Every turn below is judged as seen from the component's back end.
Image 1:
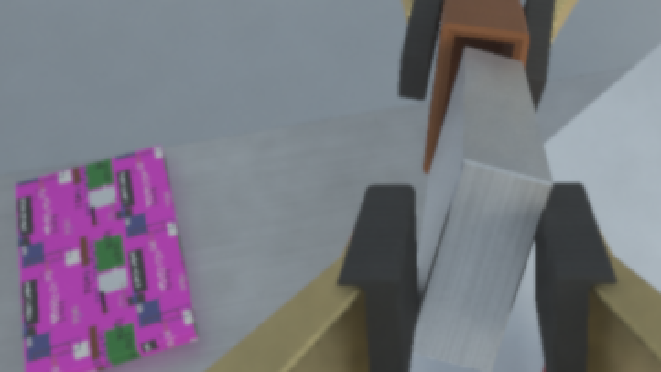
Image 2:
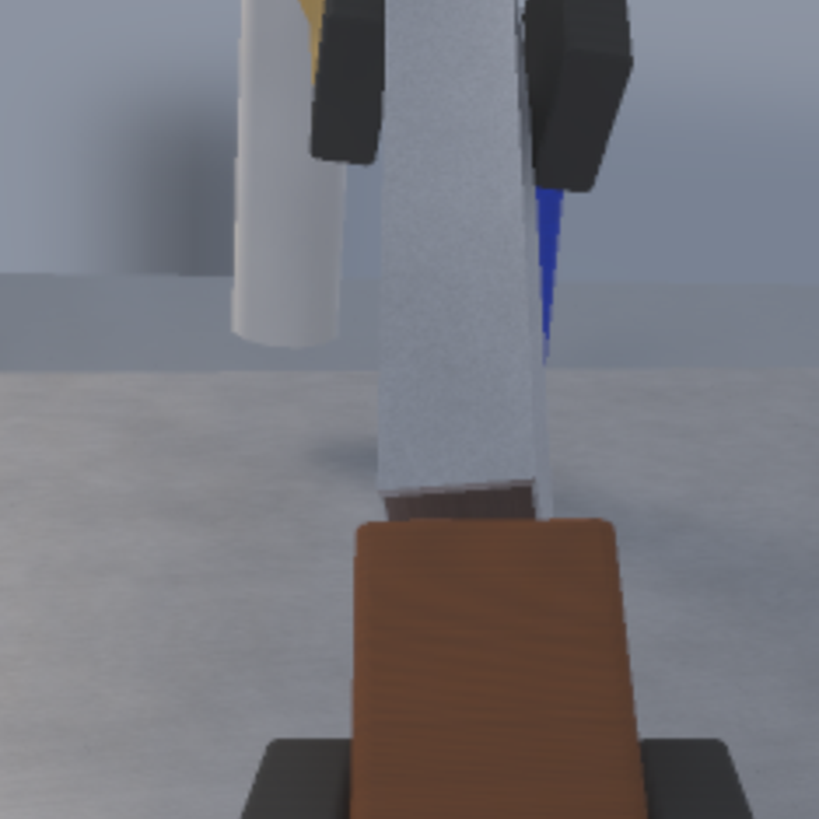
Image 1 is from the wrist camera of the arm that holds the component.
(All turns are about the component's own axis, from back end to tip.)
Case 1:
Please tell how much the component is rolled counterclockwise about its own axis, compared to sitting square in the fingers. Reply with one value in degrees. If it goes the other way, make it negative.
-17
